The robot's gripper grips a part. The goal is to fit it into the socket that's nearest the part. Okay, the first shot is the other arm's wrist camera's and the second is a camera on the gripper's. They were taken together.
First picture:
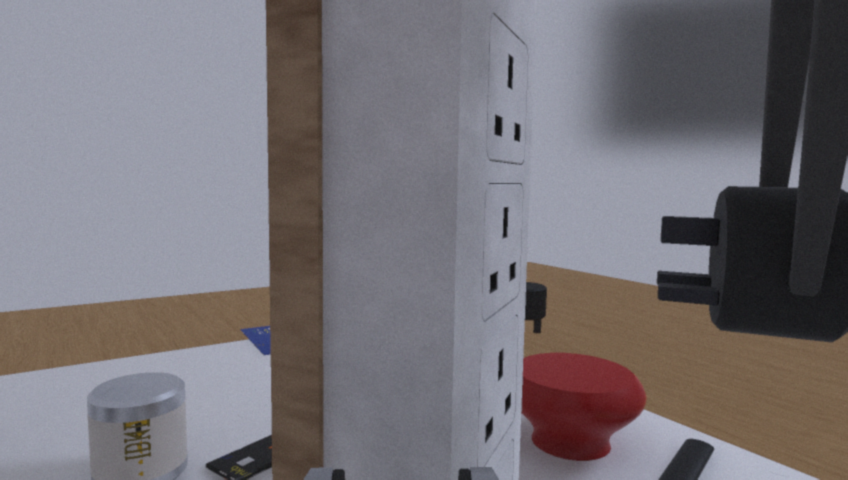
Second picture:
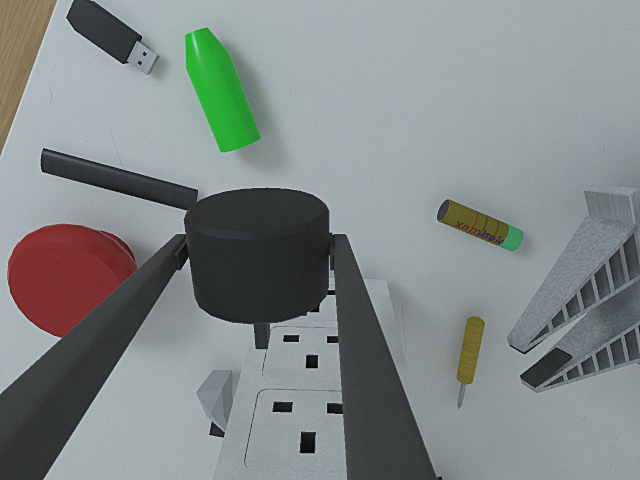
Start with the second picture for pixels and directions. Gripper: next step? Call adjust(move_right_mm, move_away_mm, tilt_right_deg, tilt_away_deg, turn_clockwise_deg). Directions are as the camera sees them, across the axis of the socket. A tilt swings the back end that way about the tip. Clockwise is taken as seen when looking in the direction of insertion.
adjust(15.3, -2.4, 1, 0, 1)
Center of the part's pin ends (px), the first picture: [659, 253]
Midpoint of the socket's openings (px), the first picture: [504, 246]
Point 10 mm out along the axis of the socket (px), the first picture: [536, 248]
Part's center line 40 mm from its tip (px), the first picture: [815, 263]
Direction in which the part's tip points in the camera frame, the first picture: [-0.93, -0.06, 0.37]
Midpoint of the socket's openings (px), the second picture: [308, 426]
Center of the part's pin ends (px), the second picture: [265, 329]
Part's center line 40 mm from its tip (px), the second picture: [258, 222]
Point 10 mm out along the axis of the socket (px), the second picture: [308, 406]
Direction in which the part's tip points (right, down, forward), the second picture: [0.00, 0.91, 0.41]
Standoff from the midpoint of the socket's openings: 44.4 mm
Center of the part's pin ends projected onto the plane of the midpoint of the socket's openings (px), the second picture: [269, 423]
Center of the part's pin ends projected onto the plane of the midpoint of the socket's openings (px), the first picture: [516, 244]
